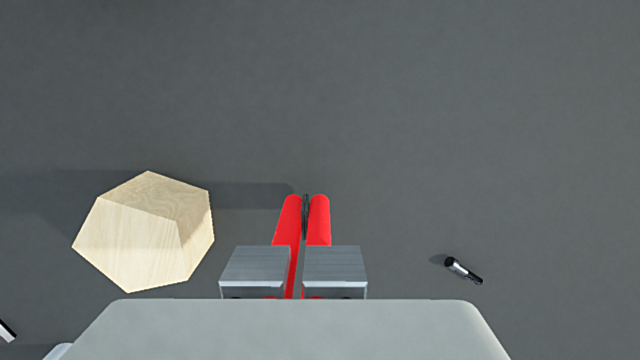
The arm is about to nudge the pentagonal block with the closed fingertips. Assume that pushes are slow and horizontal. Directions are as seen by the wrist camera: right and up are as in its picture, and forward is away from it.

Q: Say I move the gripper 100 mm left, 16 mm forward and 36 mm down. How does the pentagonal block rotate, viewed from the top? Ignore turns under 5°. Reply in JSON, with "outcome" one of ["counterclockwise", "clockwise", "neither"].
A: {"outcome": "clockwise"}

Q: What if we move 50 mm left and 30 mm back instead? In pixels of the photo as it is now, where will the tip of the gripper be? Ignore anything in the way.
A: (205, 214)
